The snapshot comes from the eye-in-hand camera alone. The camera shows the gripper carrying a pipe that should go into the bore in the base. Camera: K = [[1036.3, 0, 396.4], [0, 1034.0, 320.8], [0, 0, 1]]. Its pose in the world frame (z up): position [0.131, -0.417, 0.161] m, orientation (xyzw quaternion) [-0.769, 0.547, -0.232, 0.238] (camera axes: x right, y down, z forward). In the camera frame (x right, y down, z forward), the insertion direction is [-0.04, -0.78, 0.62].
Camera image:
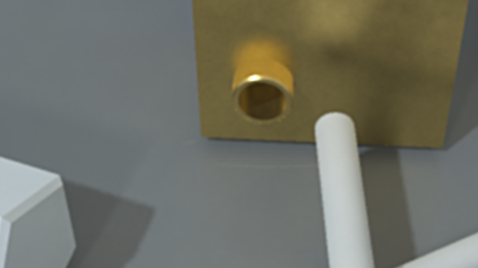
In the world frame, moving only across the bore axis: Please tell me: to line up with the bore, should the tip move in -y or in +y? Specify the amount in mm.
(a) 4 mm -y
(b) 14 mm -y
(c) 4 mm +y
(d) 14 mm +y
d

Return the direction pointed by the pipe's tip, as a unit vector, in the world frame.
[0.91, 0.41, 0.00]

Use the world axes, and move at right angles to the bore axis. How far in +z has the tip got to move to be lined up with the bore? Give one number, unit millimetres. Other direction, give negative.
0

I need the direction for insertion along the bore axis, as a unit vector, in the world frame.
[0.94, 0.33, 0.00]

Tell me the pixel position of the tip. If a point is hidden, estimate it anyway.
(334, 128)

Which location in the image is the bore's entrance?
(262, 101)

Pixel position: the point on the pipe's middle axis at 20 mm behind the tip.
(343, 196)

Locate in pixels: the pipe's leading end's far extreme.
(333, 142)

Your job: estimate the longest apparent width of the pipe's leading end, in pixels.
39

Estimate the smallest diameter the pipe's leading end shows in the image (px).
30

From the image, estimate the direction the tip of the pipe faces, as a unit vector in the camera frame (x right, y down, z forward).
[-0.12, -0.78, 0.61]

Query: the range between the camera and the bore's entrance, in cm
22.2 cm

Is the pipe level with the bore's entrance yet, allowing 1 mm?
no

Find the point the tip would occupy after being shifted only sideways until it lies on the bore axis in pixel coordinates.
(261, 123)

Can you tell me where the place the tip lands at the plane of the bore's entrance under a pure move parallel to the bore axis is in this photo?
(334, 106)

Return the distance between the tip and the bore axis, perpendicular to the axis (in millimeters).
15
